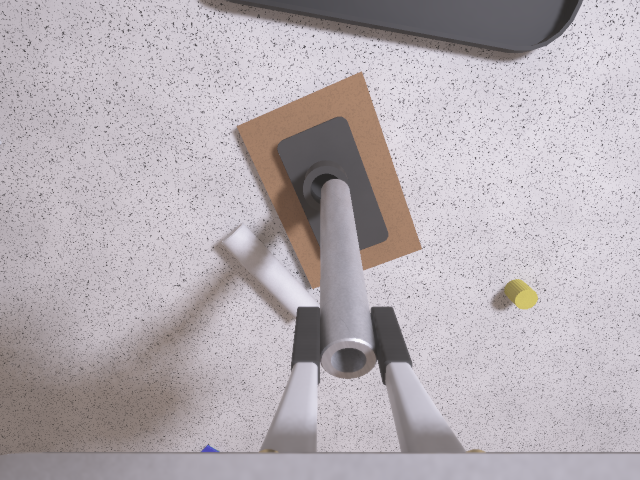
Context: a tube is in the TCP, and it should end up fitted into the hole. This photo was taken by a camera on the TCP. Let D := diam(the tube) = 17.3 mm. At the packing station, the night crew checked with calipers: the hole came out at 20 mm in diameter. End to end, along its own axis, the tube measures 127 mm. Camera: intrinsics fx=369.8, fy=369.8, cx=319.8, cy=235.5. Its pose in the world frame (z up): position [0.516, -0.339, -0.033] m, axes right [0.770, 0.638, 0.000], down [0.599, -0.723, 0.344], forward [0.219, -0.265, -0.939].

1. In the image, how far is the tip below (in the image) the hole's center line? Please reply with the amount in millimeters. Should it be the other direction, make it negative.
0

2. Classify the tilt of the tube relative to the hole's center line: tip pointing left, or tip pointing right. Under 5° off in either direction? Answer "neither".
neither

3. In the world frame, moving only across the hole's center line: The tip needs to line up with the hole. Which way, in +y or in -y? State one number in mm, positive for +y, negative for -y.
-4

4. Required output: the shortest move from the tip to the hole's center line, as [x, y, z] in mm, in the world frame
[-3.6, -3.6, 0.0]

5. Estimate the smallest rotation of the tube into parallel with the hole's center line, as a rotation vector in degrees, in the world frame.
[-8, -6, 0]

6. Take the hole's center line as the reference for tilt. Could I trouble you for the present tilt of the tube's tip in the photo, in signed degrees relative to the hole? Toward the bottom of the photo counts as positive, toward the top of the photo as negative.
-10°

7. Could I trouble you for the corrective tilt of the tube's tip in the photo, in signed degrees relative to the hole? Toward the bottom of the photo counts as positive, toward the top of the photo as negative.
+10°

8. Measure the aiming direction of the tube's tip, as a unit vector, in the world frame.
[-0.11, 0.13, -0.99]

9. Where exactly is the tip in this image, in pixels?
[335, 192]

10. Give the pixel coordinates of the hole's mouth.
[326, 189]

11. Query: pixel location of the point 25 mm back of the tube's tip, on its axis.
[336, 211]

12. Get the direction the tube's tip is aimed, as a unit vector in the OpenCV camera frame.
[0.00, -0.50, 0.87]

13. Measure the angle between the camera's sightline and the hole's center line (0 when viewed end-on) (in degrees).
13

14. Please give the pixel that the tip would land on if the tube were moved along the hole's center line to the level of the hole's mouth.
[334, 188]
